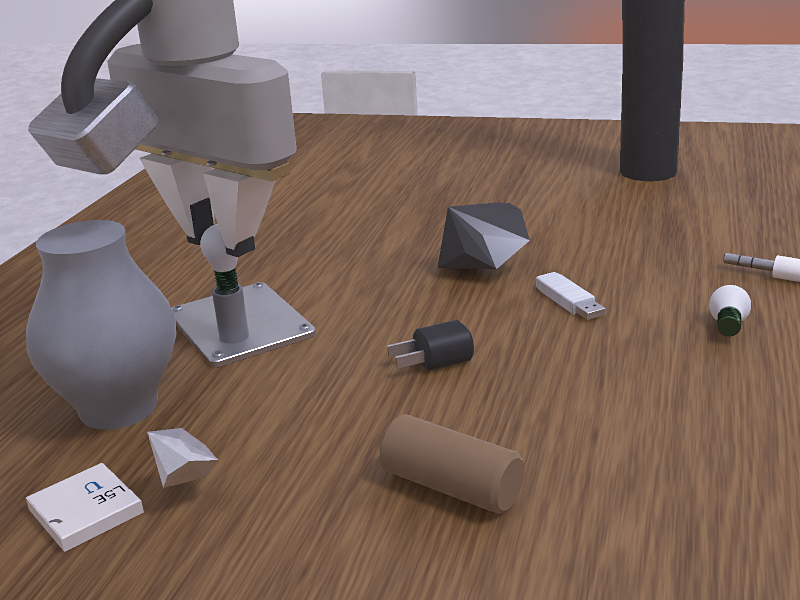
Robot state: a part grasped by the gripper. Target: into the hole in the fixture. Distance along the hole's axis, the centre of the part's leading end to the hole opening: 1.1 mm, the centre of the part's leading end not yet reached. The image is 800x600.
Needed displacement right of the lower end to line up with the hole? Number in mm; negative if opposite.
-0.5
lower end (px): (227,287)
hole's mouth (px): (227,289)
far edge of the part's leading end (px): (227,283)
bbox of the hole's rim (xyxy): [214, 284, 239, 295]
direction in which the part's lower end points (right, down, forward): [0.06, 0.90, 0.44]
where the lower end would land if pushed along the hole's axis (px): (228,289)
